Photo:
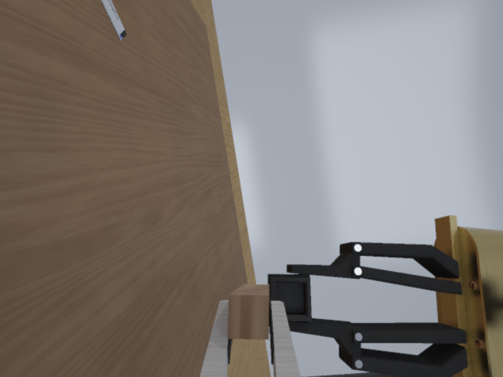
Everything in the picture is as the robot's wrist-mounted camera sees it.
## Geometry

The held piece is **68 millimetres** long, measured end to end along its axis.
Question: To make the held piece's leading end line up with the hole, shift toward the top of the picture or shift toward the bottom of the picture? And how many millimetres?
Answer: Down, 0.7 mm

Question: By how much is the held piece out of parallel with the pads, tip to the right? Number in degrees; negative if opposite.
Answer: +3.4

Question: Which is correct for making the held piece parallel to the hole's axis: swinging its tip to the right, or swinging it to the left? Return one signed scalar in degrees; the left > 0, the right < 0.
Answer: 0.0

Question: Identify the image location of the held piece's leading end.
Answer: (256, 297)

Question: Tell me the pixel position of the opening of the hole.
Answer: (290, 298)

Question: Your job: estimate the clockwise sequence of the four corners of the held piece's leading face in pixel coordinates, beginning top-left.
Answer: (243, 283), (269, 284), (269, 311), (243, 311)

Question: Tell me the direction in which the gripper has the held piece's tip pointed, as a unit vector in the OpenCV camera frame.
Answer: [0.06, 0.26, 0.96]

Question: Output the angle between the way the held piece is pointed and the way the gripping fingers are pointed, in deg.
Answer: 39.4°

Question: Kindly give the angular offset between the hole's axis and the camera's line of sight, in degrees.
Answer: 7.1°

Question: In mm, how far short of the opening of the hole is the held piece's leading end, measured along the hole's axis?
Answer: Can't tell exactly when looking along the axis: probably 0 to 10 mm. A look from the side would settle it.

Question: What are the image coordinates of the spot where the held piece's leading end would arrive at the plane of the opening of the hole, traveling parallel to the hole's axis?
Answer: (256, 297)

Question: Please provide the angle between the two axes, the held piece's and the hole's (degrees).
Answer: 0.0°
